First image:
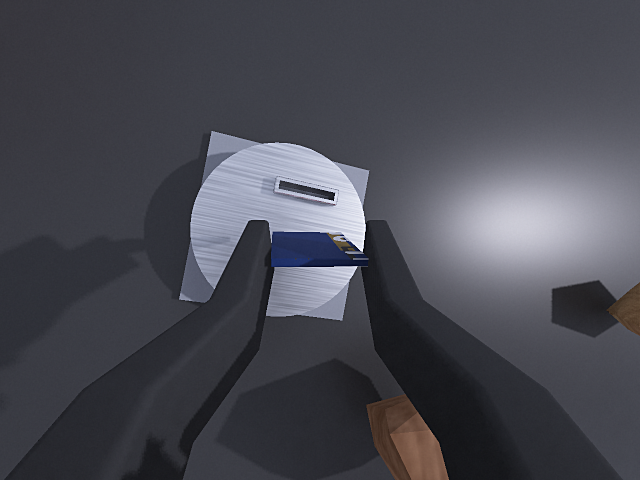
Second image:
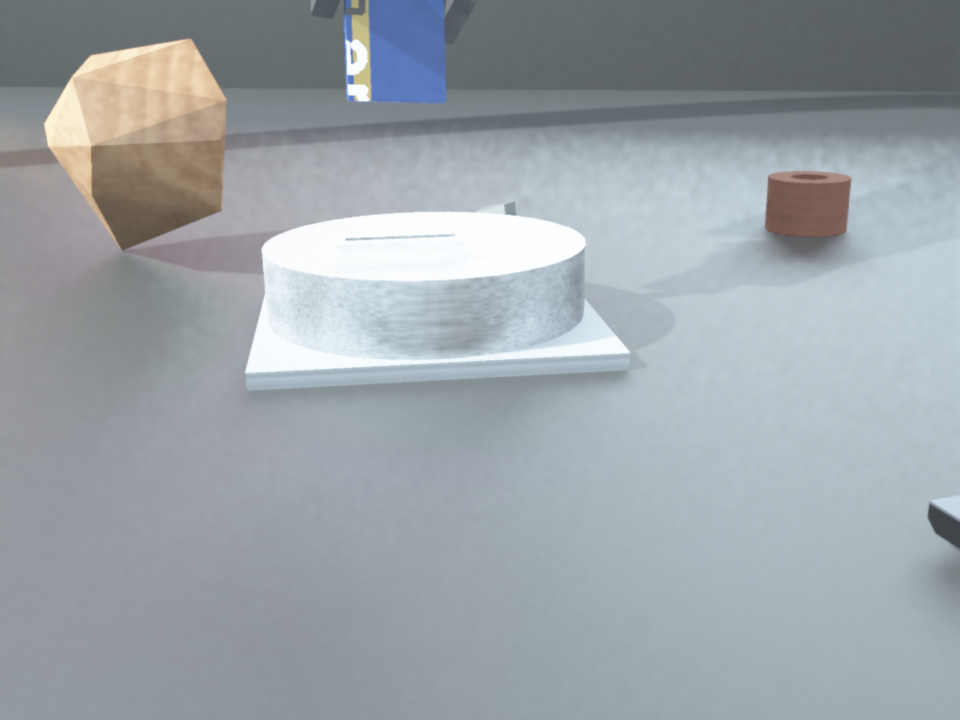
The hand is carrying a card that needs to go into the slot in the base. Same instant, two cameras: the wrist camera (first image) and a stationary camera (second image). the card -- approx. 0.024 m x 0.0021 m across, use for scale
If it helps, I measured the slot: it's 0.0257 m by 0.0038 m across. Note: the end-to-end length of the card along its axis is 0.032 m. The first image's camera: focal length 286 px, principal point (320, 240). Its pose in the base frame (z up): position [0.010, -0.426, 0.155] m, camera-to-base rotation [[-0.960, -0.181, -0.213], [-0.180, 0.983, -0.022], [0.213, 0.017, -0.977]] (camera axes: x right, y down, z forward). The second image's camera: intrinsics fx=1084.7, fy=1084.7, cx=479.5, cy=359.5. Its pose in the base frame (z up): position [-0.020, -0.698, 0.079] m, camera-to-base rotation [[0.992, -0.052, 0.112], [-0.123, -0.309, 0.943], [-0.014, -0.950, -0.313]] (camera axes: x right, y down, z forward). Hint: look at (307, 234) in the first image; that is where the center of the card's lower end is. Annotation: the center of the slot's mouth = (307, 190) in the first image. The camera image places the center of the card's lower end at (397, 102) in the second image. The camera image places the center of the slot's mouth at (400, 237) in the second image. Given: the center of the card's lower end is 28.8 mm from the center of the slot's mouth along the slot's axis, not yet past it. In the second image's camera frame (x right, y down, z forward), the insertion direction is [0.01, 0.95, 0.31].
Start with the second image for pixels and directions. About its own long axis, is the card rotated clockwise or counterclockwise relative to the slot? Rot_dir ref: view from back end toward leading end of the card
Counterclockwise
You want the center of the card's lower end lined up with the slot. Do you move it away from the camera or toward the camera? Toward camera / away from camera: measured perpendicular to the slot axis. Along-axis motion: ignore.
Toward
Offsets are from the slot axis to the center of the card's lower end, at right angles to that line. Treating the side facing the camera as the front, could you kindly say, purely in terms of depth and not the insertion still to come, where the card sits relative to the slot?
Behind it
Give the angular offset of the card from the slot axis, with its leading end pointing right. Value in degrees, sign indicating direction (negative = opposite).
-0.6
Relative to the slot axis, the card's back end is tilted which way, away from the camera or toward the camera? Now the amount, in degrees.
12.9° away
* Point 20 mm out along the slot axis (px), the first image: (316, 182)
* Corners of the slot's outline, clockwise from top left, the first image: (280, 180), (335, 192), (333, 200), (278, 188)
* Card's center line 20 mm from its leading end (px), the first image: (314, 249)
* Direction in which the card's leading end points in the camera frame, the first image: [-0.15, -0.23, 0.96]
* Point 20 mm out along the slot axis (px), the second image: (397, 150)
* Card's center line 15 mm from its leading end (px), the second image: (395, 38)
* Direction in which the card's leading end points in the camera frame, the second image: [0.02, 1.00, 0.09]
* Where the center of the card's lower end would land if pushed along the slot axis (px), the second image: (401, 220)
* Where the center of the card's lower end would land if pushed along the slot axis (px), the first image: (296, 235)
